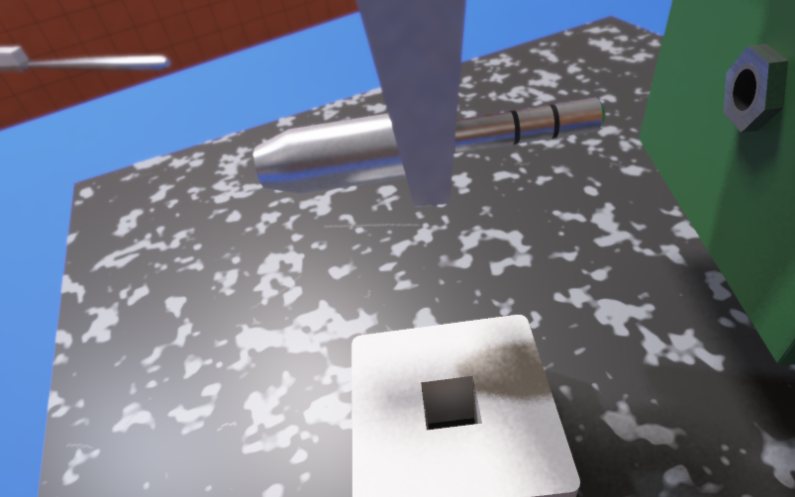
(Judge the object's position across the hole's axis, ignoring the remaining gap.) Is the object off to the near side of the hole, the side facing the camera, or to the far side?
far
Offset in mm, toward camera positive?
-6 mm
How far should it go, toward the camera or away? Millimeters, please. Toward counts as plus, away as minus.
+6 mm
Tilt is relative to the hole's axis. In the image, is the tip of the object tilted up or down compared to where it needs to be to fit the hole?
up
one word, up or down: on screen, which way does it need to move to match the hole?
up
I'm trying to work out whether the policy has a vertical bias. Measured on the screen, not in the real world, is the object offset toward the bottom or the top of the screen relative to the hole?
Bottom
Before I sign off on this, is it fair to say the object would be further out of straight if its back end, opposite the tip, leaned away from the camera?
No
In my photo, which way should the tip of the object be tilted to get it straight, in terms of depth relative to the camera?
Toward the camera
